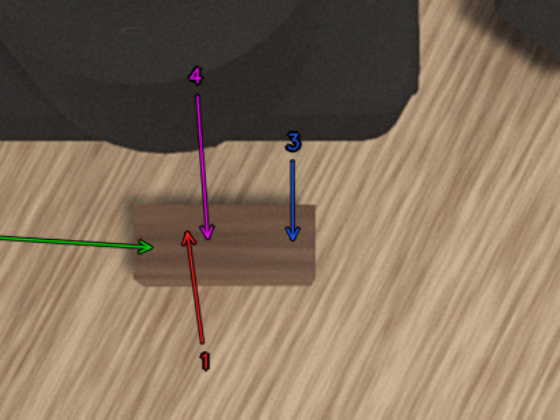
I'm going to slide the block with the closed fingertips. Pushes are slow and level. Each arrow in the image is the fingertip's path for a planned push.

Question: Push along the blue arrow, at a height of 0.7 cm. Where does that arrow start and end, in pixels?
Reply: From (292, 161) to (292, 239)

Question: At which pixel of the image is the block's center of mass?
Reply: (226, 247)

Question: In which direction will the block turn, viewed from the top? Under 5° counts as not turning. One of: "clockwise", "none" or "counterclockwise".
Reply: clockwise
